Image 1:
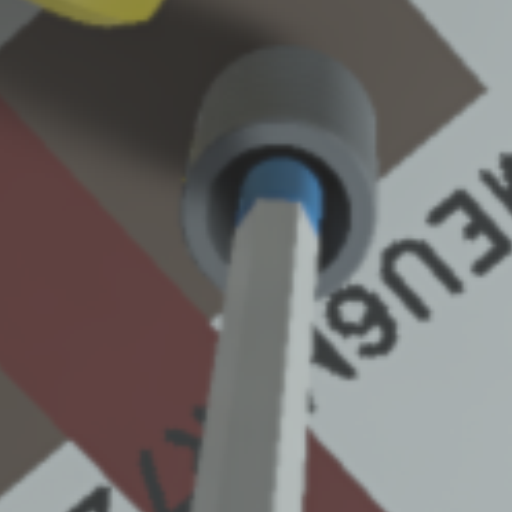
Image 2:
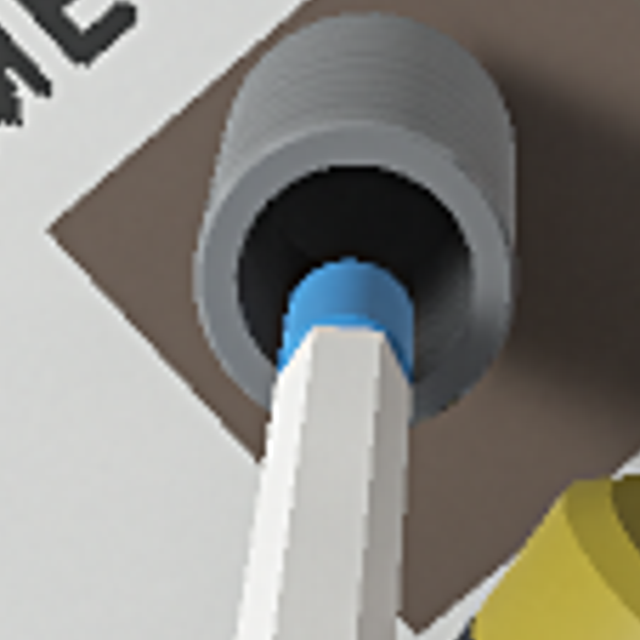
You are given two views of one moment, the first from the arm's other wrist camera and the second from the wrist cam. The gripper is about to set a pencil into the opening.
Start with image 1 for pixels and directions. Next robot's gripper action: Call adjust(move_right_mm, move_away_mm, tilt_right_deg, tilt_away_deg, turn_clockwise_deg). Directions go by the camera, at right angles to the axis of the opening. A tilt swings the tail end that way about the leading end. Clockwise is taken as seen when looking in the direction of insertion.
adjust(0.0, 2.0, 0, 0, 0)

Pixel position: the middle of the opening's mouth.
(278, 215)

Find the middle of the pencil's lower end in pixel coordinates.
(280, 194)

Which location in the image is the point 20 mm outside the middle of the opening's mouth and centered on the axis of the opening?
(271, 281)

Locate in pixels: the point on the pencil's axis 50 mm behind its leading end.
(261, 377)

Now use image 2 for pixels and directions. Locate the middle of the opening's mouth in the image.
(355, 282)

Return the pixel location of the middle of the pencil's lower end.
(351, 318)

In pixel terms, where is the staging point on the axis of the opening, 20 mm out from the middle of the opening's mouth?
(344, 382)

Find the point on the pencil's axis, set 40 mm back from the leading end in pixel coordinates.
(326, 543)

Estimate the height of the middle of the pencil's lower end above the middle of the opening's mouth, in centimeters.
0.02 cm

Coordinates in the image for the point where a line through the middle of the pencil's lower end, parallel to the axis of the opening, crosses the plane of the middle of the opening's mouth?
(351, 318)

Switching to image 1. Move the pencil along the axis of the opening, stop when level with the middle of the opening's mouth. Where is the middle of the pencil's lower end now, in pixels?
(281, 193)
